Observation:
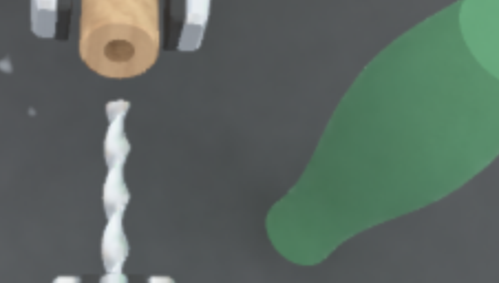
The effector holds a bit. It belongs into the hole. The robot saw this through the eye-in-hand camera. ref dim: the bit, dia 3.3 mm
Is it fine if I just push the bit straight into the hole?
Yes. It's lined up and straight, so push it straight in.
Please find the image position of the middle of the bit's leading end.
(118, 105)
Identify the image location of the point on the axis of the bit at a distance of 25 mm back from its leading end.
(115, 252)
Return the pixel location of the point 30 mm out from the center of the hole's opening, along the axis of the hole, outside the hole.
(115, 217)
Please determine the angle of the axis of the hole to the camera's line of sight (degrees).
42°
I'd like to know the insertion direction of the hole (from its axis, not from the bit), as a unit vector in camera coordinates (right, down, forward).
[0.01, -0.79, 0.61]
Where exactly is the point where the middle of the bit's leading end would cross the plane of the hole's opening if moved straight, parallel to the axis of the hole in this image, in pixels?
(119, 51)
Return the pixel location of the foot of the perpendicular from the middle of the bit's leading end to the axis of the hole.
(118, 105)
